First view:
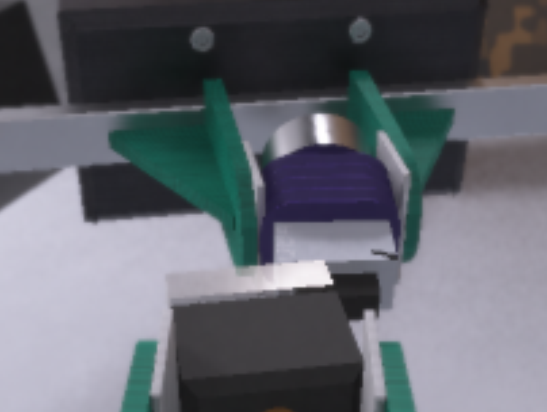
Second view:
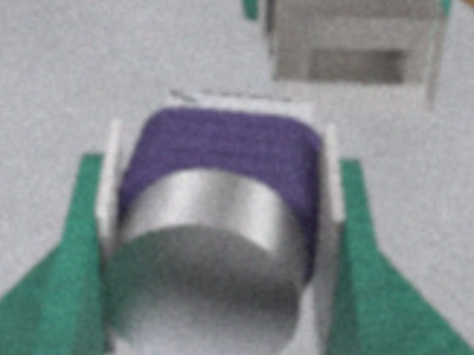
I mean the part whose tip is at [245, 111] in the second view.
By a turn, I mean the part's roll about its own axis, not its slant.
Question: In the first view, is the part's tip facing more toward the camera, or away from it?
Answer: Toward
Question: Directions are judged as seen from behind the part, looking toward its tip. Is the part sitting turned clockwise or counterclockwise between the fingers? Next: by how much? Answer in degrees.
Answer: 1° clockwise
